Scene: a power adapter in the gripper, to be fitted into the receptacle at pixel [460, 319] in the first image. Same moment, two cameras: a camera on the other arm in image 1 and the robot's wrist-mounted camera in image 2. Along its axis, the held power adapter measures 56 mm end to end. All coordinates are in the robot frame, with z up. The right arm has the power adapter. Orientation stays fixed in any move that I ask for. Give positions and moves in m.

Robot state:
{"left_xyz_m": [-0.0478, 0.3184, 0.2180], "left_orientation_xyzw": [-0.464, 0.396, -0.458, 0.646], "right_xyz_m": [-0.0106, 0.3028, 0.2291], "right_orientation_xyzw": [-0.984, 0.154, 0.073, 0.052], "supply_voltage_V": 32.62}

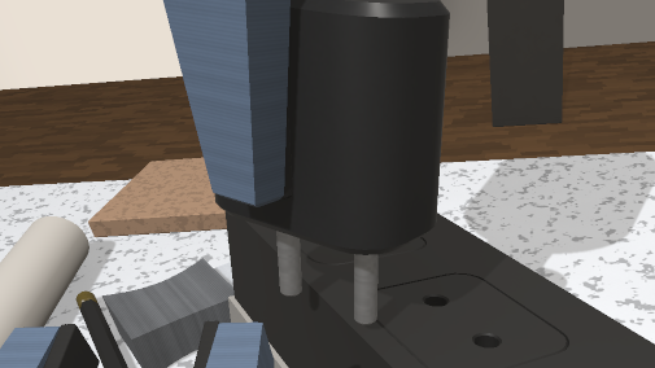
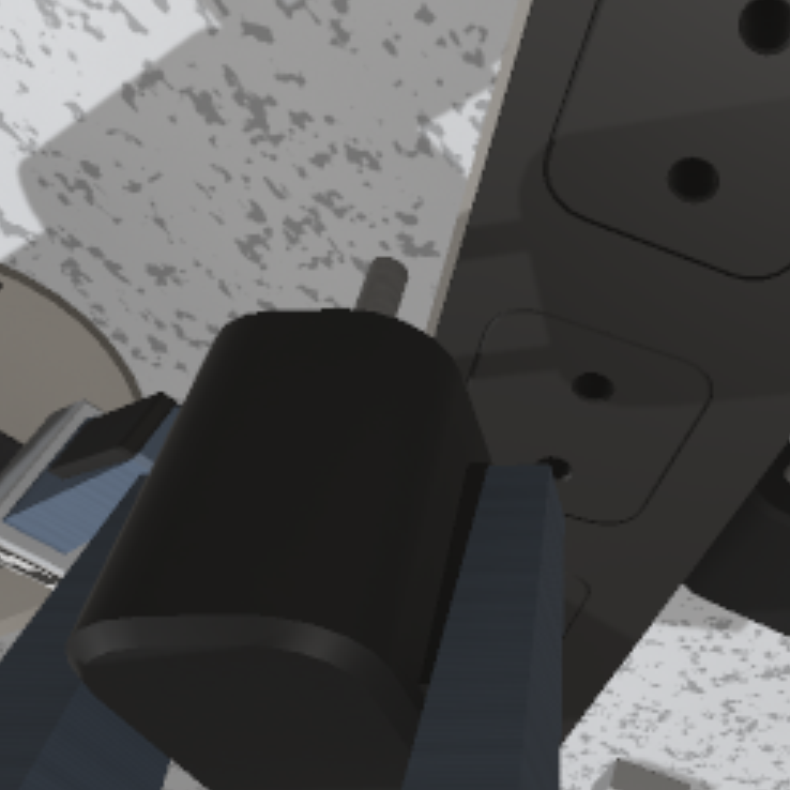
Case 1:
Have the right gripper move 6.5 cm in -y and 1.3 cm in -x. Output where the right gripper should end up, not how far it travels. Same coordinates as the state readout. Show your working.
Now at [-0.0106, 0.3028, 0.2291]
Move by [-0.0130, -0.0650, 0.0000]
x: -0.0106 - 0.0130 = -0.0236
y: 0.3028 - 0.0650 = 0.2378
z: 0.2291 + 0.0000 = 0.2291
So: [-0.0236, 0.2378, 0.2291]
